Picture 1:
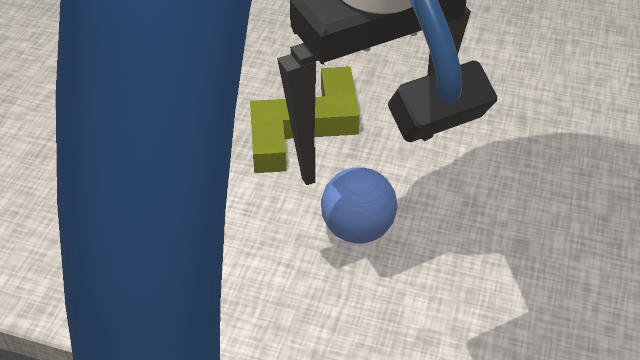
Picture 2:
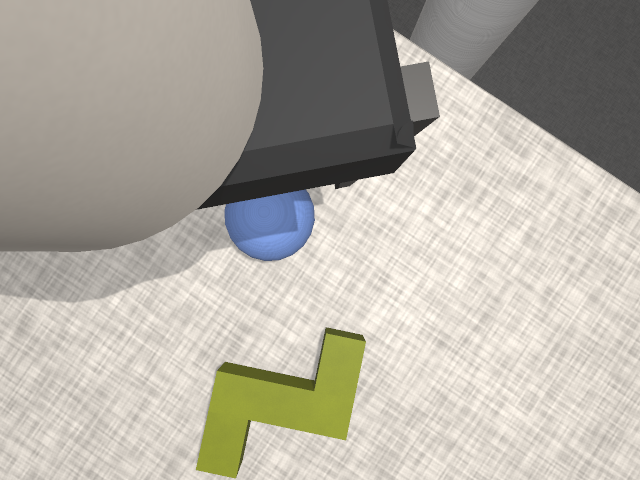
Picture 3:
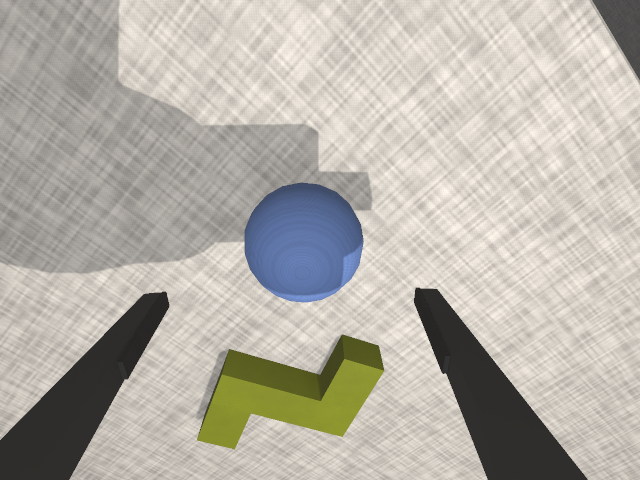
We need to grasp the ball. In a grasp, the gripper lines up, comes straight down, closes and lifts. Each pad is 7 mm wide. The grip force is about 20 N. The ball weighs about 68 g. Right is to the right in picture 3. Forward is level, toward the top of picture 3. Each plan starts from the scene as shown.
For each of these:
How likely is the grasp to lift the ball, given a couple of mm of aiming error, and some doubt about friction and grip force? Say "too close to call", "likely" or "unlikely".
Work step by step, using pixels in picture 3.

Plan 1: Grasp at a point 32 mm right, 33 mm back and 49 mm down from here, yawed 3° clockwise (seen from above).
Open fingertips: (272, 292) and (444, 296)
Their height above the table: 36 mm
Way in: a finger hits the ball at (271, 290).
Answer: unlikely

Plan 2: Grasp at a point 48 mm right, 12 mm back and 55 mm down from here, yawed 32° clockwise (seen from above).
Open fingertips: (314, 211) and (457, 291)
Their height above the table: 30 mm
Way in: a finger hits the ball at (309, 238).
Answer: unlikely
